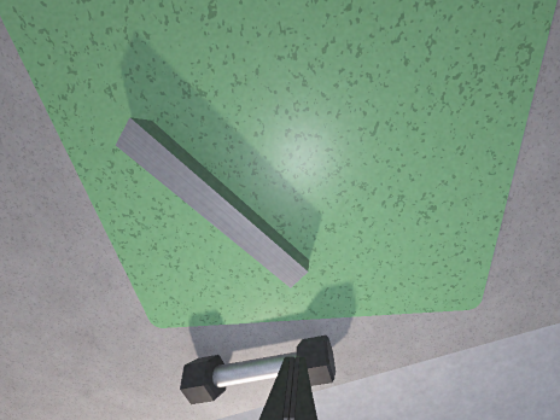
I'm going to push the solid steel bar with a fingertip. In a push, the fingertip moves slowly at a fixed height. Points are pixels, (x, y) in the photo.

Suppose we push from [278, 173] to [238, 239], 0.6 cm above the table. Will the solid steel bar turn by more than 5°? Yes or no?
Yes
